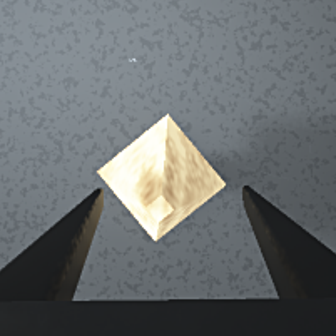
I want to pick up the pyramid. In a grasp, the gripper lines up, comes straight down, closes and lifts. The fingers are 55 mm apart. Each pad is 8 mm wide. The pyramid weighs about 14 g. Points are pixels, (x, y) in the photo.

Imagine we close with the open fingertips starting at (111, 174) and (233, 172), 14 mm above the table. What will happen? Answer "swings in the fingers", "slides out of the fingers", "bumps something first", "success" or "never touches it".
slides out of the fingers
